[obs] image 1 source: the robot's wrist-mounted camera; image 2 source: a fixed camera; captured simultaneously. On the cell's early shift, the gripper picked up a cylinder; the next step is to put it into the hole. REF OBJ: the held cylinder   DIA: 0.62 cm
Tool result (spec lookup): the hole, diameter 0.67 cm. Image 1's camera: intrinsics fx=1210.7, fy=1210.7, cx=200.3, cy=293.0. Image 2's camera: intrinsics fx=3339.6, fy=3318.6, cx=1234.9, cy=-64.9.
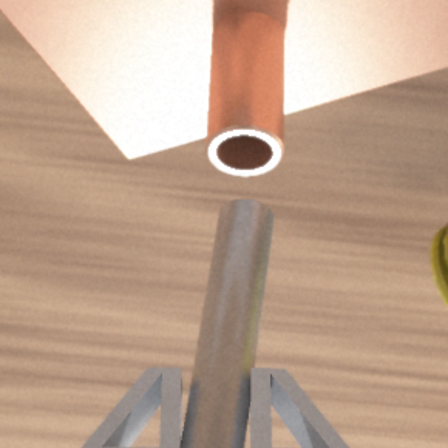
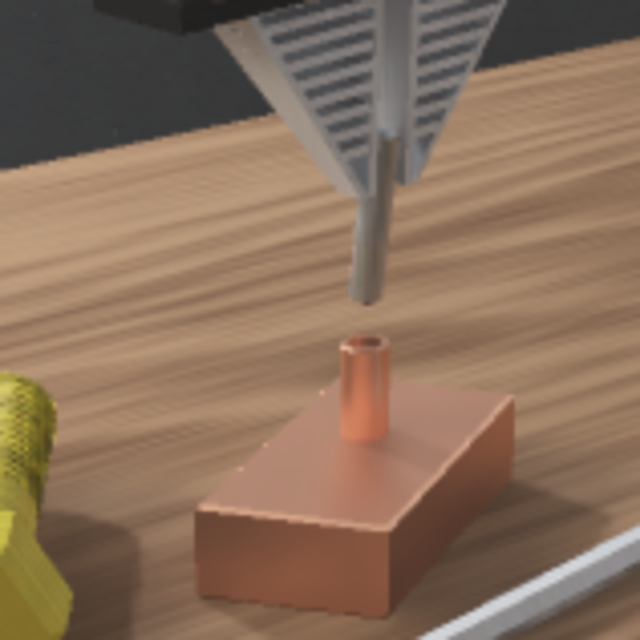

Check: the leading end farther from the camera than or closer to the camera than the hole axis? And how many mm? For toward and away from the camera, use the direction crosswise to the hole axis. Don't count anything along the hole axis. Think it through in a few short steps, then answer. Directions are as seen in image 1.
Image 1: leading end at (247, 210), hole at (244, 153)
Image 2: leading end at (364, 301), hole at (365, 342)
Let g be the gap along the axis, d the offset away from image 1's camera, and s the offset to the right in image 1
s ≈ 0.6 mm
In image 1 it looks 6.3 mm out along the axis: 0.78 g + 0.62 d = 6.3
In image 2 it looks -0.1 mm across the axis (right is positive): -0.68 d - 0.74 s = -0.1
Solving: g = 8.5 mm, d = -0.5 mm
=> 0.5 mm closer
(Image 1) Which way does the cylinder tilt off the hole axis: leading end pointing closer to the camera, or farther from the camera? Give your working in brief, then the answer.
If it were straight, the cylinder would be seen about 54° from end-on
It's seen about 52° from end-on
Its rear end leans 54 - 52 = 2° closer to the camera, so its leading end points farther from the camera
=> farther
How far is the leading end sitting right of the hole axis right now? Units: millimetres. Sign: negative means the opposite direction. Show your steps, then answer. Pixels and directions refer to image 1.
Leading end at (247, 210), hole at (244, 153)
Gap along the axis ≈ 8.5 mm
Pushed straight in, it lands at (249, 150)
Its miss has a component of 4.9 px right
Scale that way ≈ 8.68 px/mm
Offset = 4.9 / 8.68 = 0.6 mm
=> 0.6
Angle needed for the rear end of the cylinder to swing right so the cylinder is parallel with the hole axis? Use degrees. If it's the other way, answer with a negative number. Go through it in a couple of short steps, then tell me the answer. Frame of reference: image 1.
Leading end at (247, 210)
20 mm back along its center line: (224, 362)
If it were straight, that would be at (242, 368)
The difference has a component of 18.1 px left
At about 9.77 px/mm, that's 18.1 / 9.77 = 1.9 mm
Its rear end leans asin(1.9 / 20) = 5° that way, so its leading end points right
=> 5
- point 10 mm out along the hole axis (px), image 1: (242, 223)
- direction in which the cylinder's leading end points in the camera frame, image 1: [0.14, -0.82, 0.56]
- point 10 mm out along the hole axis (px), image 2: (365, 292)
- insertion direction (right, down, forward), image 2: [-0.07, 0.97, 0.24]
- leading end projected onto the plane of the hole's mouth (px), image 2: (364, 343)
